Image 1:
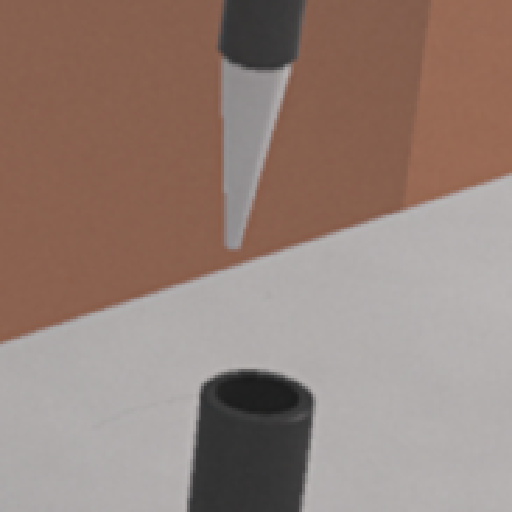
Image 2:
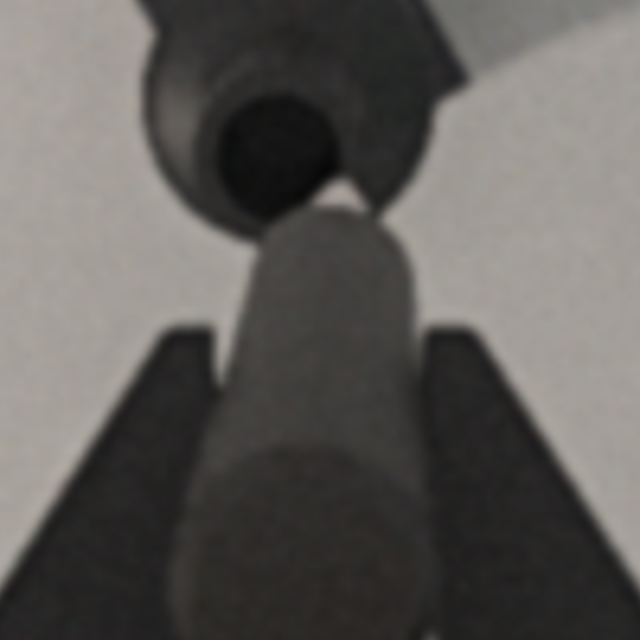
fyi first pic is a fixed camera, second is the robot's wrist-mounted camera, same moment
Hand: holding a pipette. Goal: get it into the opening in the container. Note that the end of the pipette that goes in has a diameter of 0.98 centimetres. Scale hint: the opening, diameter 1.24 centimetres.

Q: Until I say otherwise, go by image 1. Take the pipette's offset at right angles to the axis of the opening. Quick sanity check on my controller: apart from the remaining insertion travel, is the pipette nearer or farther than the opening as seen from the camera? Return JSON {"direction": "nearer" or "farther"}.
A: {"direction": "nearer"}
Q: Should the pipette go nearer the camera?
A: No
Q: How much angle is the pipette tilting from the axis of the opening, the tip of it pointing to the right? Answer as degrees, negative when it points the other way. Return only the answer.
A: -1.1
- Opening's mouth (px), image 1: (257, 394)
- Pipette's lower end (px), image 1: (232, 246)
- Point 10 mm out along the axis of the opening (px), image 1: (264, 334)
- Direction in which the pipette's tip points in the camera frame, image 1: [-0.03, 0.88, 0.48]
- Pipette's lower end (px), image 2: (341, 193)
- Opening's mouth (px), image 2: (278, 157)
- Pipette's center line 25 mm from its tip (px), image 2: (334, 270)
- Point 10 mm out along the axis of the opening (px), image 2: (274, 178)
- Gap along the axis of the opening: 2.47 cm
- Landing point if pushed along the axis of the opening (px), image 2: (341, 139)
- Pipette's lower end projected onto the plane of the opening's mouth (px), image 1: (215, 396)
